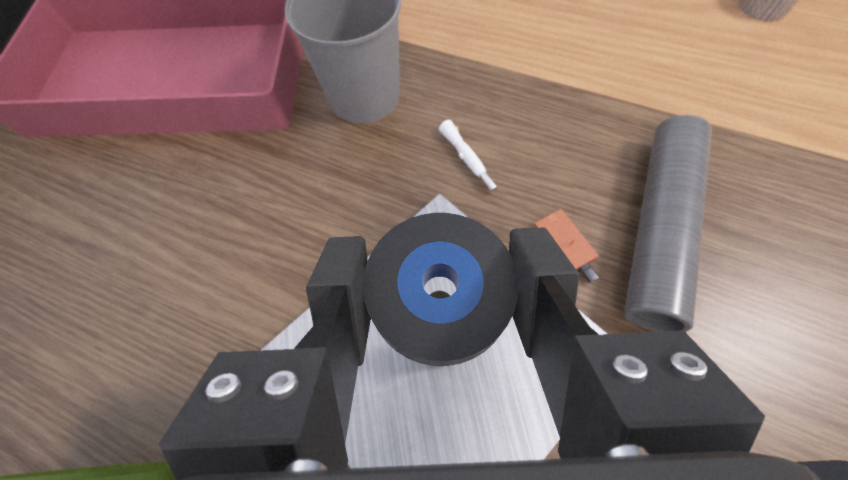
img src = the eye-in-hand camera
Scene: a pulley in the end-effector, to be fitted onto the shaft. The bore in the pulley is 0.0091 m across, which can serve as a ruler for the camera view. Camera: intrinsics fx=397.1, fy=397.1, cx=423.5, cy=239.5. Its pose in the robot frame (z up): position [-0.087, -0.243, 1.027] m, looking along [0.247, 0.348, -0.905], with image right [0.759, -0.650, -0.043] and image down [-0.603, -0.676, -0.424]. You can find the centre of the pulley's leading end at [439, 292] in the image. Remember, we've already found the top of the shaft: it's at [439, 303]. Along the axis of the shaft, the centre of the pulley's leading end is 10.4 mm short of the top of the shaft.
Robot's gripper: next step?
It's lined up and straight, so guide it straight on.
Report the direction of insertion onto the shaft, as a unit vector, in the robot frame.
[0.00, 0.00, -1.00]
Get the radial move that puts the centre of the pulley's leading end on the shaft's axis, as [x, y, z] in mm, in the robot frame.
[-0.1, 0.1, 0.0]
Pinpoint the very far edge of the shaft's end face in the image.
[439, 290]
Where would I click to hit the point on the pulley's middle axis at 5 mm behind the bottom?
[440, 286]
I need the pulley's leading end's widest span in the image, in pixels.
142 px
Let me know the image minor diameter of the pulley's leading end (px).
136 px
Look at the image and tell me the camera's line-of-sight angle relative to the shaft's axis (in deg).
16 deg
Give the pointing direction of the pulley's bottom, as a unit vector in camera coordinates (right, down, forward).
[0.02, 0.42, 0.91]
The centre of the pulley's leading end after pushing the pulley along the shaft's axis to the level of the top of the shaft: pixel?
[440, 303]
